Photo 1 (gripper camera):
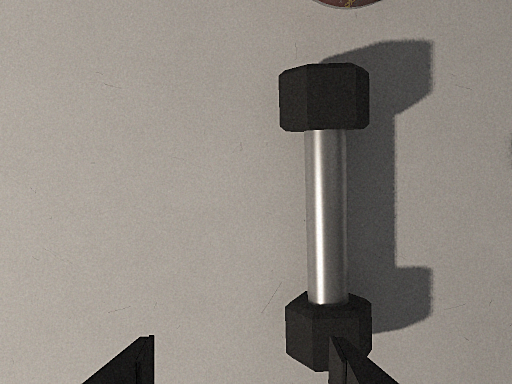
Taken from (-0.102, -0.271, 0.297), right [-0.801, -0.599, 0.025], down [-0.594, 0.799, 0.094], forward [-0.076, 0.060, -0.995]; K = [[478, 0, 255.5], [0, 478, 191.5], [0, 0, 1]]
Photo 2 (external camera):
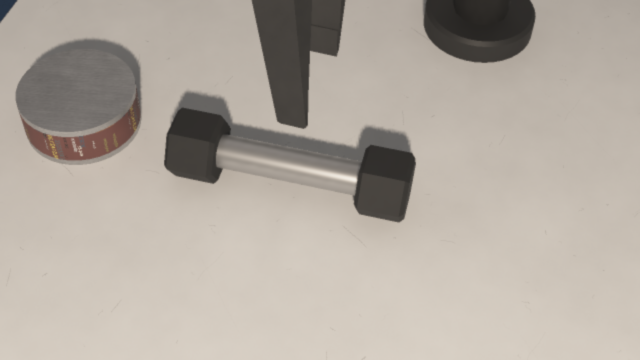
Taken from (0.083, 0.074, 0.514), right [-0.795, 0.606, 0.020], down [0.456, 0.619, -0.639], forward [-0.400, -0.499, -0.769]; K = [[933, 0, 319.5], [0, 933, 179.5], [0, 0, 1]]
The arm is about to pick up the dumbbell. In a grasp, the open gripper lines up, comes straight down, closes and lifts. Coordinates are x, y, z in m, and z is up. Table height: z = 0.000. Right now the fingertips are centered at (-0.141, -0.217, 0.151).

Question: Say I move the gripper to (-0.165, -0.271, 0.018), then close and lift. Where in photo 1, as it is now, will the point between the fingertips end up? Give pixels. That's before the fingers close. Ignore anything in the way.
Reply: (329, 212)

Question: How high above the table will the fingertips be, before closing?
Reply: 0.018 m

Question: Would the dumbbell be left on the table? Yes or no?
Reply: No

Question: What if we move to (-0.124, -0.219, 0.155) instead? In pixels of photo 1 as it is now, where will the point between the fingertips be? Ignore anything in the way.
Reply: (200, 326)

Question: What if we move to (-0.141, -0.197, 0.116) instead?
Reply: (212, 358)

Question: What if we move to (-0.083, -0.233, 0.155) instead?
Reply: (117, 212)

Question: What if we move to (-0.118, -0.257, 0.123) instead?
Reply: (255, 204)

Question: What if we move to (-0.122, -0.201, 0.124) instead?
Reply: (176, 331)

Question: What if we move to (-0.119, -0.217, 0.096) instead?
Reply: (201, 272)

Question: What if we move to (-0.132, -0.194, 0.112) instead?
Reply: (190, 347)

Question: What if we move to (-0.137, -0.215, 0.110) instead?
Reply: (231, 313)
